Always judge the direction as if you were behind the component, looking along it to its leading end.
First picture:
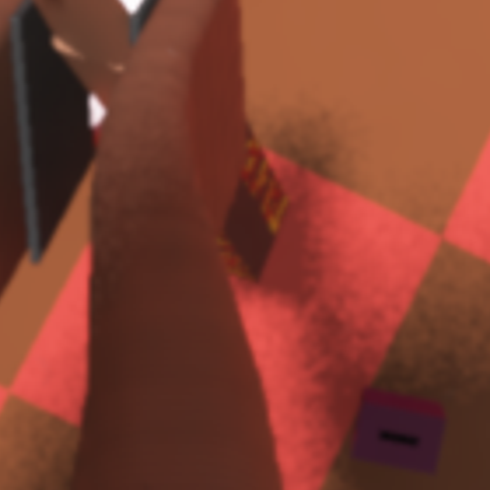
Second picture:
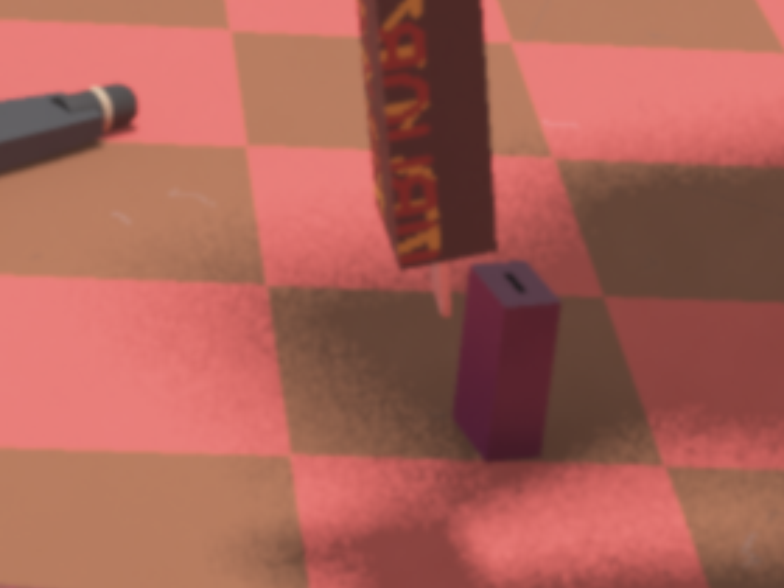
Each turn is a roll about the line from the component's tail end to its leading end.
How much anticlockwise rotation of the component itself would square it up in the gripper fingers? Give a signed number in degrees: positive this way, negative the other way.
18.4

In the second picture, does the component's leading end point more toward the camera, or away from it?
away
